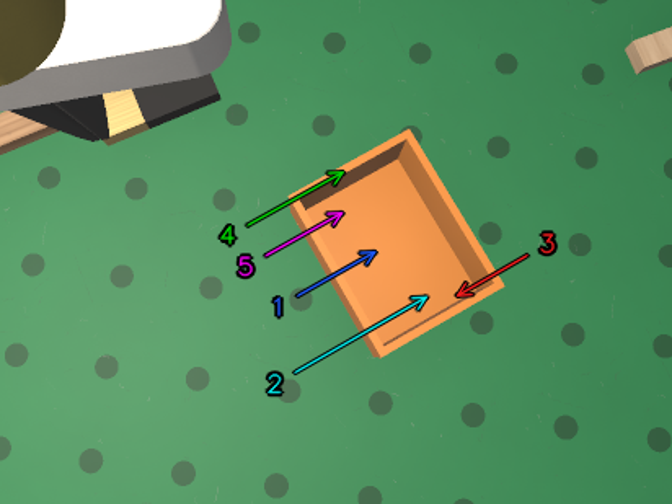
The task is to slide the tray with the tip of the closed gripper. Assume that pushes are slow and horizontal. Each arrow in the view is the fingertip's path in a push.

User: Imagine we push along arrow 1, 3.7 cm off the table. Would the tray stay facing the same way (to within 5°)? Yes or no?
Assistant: Yes
